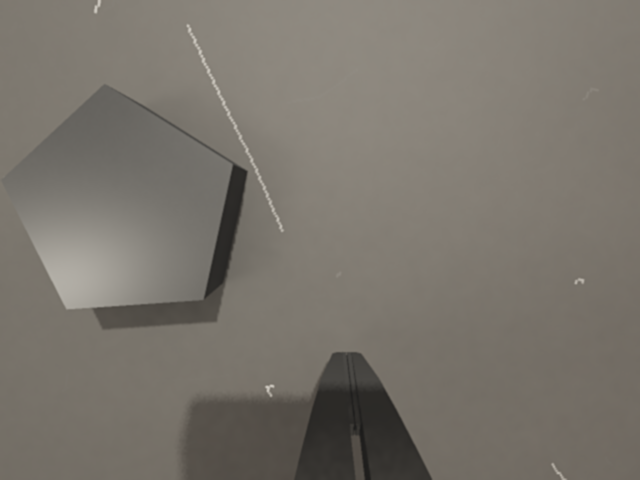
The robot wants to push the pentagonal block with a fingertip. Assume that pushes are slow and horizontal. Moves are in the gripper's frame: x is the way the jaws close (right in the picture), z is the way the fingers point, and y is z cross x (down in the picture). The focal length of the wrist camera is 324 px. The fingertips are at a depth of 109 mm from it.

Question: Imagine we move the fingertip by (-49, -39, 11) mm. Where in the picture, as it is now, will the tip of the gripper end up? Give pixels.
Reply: (194, 235)

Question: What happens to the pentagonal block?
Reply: It slides along with almost no turn.

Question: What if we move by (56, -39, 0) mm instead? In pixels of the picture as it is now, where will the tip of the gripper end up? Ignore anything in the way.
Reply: (544, 249)

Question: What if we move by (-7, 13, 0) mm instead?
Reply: (323, 386)
